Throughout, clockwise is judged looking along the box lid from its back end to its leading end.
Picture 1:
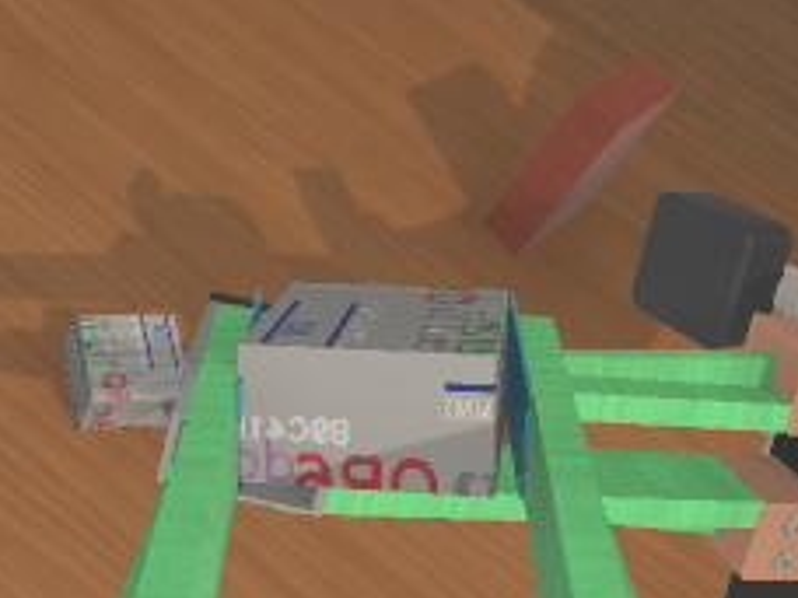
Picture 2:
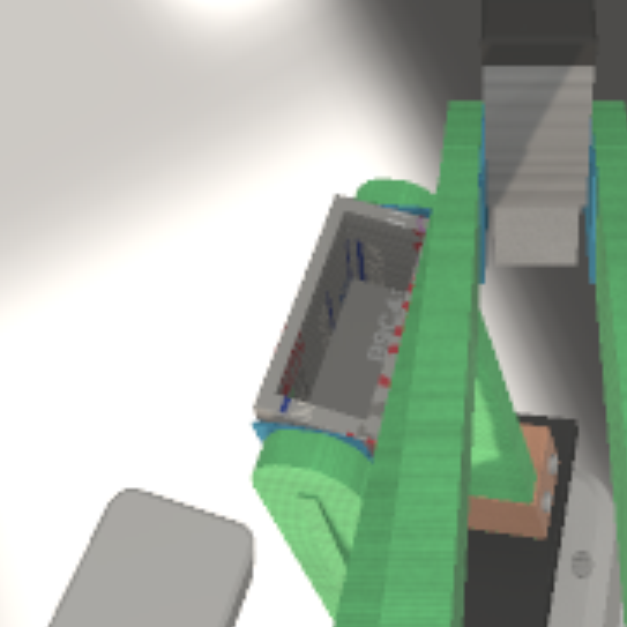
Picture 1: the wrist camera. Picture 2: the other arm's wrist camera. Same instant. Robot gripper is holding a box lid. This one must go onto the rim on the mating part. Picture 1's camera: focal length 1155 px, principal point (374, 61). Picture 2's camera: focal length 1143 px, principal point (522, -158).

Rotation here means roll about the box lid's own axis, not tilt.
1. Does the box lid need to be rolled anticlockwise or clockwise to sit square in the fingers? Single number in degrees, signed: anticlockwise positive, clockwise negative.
-2
